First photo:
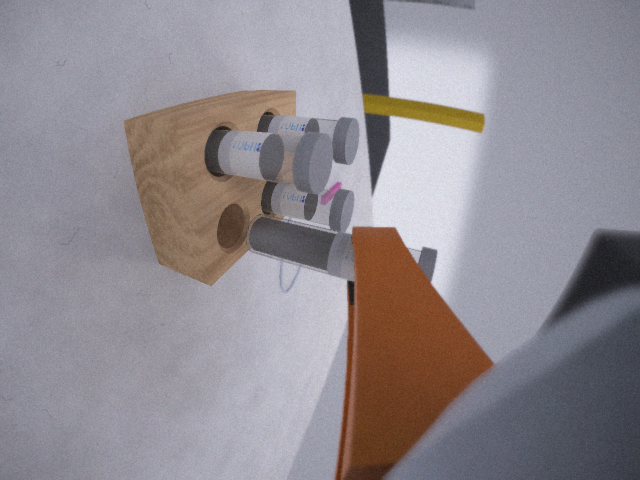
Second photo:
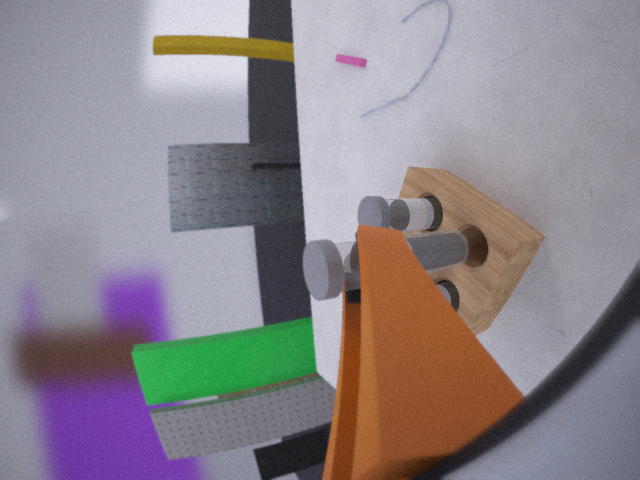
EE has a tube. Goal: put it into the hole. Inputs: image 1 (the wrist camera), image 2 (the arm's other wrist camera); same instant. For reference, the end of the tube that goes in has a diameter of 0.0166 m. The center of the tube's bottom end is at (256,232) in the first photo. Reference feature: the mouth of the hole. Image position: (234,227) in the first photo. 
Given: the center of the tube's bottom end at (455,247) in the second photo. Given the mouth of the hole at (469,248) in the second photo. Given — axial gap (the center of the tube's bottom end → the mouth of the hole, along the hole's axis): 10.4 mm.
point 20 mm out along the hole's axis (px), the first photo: (274,237)
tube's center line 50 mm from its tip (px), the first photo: (374,263)
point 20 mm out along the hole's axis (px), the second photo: (443,253)
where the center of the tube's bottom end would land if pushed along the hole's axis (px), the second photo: (468,245)
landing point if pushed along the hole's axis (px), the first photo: (236,227)
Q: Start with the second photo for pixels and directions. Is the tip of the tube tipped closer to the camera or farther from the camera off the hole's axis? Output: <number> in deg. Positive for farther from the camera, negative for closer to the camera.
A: 0
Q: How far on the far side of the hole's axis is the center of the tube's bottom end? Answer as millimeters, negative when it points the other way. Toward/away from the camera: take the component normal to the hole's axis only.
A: 0
